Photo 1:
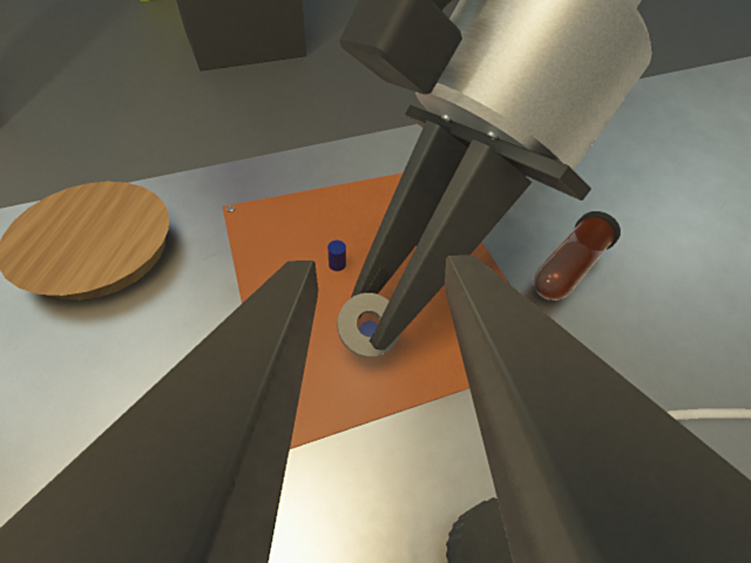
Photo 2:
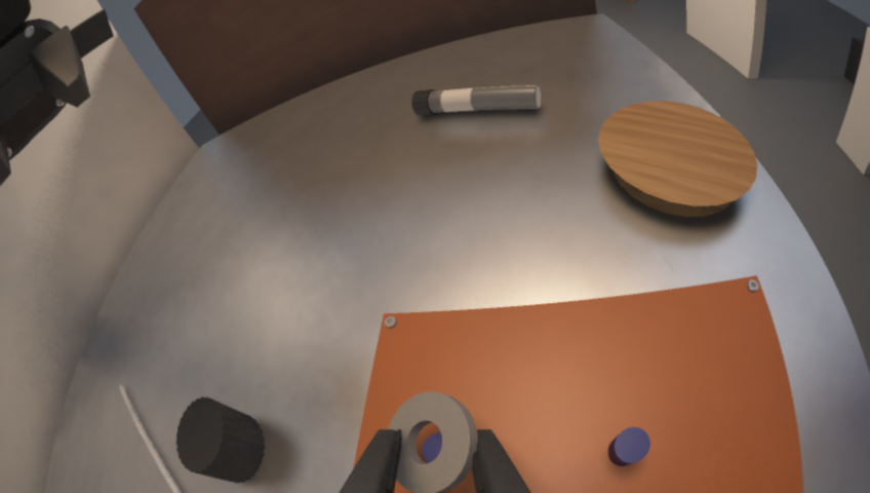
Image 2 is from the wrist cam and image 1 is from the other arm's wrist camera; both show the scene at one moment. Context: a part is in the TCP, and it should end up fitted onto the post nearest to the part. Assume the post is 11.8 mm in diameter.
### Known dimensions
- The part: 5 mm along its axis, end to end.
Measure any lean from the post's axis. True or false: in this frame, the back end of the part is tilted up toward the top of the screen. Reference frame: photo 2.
False
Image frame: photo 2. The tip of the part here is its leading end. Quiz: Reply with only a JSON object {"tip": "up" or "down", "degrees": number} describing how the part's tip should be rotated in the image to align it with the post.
{"tip": "down", "degrees": 9}
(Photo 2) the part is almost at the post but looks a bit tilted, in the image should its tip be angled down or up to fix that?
its tip should be angled down.
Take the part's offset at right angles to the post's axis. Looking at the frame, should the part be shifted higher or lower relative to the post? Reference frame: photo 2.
Lower
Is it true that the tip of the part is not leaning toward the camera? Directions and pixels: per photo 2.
No
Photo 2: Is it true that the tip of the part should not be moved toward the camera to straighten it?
Yes
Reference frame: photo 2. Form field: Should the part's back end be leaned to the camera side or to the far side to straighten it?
The back end should be leaned 17° to the camera side.
